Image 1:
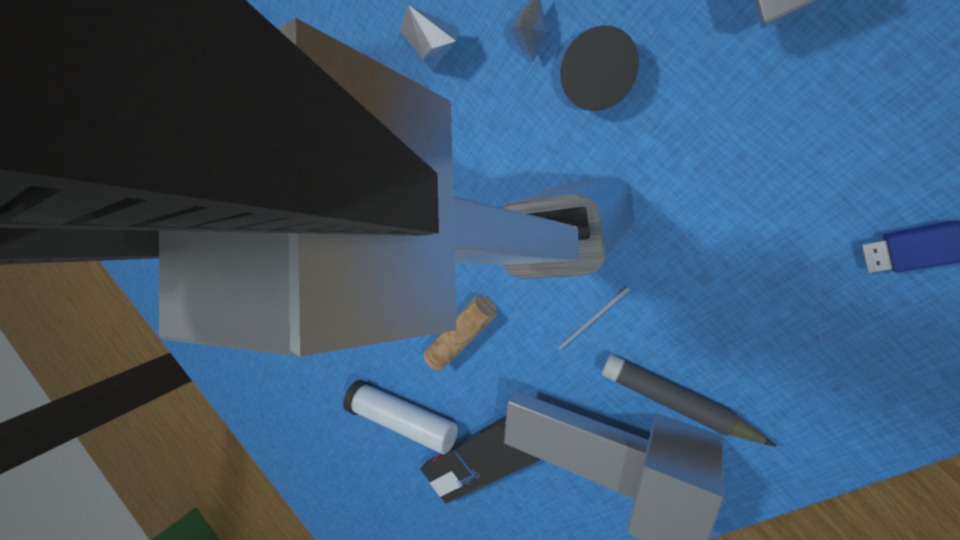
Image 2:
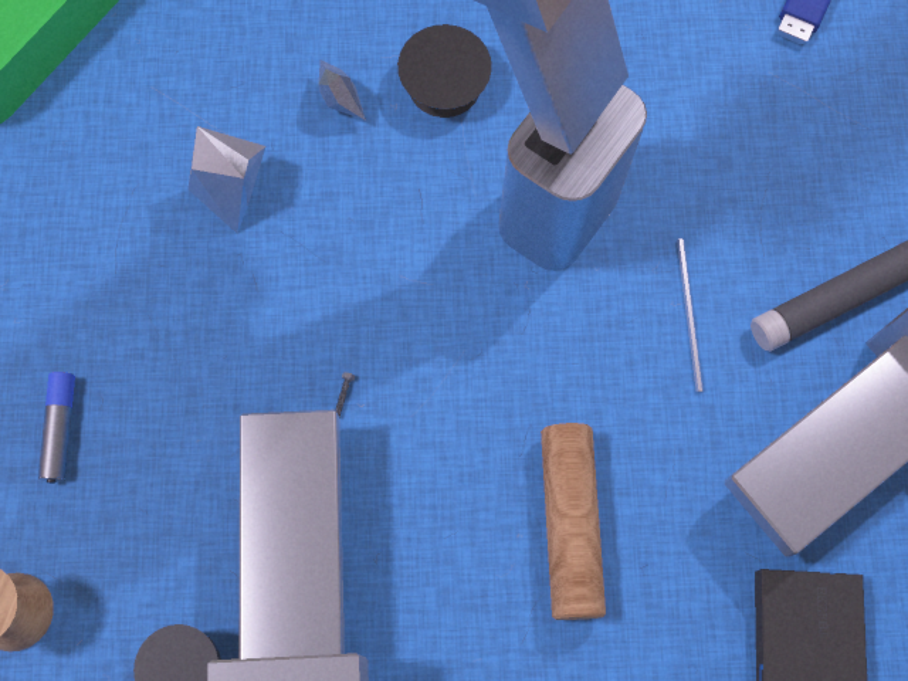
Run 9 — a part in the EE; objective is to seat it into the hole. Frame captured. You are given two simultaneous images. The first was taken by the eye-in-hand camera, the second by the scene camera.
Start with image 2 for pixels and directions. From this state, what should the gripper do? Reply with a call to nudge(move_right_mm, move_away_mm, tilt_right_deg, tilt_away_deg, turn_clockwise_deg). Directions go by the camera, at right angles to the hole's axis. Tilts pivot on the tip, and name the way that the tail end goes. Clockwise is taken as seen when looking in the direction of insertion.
nudge(-5.3, 2.3, 18, -3, 0)
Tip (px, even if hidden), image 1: (538, 246)
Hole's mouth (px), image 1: (547, 227)
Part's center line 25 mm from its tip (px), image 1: (509, 243)
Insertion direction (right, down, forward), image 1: [0.47, -0.29, 0.83]
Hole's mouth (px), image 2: (568, 118)
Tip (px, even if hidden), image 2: (585, 108)
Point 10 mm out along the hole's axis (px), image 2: (570, 105)
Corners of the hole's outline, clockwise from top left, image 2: (580, 70), (613, 91), (555, 166), (522, 144)
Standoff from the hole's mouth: 15 mm
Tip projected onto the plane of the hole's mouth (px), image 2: (580, 126)
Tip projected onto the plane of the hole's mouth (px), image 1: (549, 239)

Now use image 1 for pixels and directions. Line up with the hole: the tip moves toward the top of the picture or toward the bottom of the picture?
Up

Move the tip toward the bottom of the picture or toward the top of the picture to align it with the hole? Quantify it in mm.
6 mm up

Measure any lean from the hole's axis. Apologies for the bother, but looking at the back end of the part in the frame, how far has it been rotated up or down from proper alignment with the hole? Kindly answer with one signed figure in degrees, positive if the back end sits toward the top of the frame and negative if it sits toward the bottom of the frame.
+16°

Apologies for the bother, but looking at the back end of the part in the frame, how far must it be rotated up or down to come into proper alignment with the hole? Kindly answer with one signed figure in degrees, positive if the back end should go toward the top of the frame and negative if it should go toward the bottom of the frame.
-16°

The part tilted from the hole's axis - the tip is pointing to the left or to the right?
Right

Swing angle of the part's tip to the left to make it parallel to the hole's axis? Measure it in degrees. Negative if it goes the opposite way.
8
